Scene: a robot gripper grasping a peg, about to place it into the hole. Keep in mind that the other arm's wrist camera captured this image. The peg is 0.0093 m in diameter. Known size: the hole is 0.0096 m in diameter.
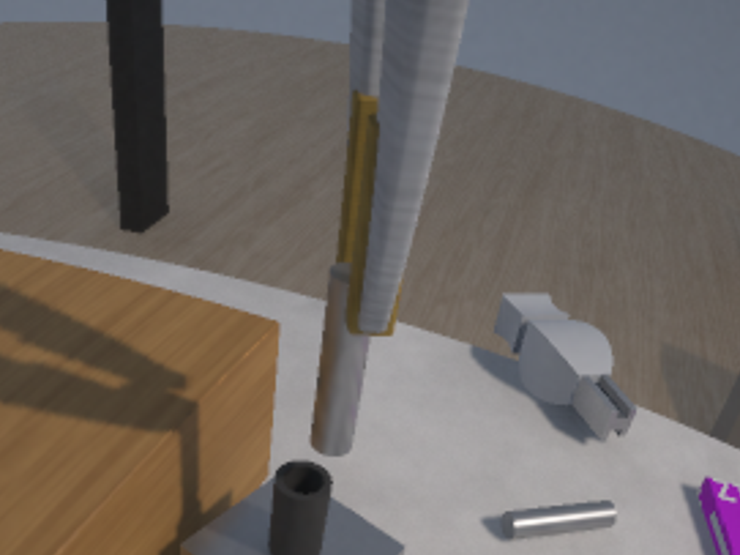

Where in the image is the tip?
(331, 442)

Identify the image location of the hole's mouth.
(303, 479)

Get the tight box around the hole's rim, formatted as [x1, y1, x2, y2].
[282, 465, 324, 494]

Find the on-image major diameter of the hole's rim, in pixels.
42 px

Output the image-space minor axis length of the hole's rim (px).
28 px

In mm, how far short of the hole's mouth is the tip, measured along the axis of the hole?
13 mm

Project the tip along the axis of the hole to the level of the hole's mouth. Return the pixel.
(324, 485)

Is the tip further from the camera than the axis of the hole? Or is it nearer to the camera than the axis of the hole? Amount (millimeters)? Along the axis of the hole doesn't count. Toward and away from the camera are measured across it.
nearer, 1 mm

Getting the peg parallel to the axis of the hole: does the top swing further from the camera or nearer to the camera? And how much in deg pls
0 deg

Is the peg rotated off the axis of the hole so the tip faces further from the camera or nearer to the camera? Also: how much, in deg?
0 deg

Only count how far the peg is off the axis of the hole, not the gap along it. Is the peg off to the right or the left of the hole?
It's off to the right.

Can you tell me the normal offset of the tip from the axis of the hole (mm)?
5 mm
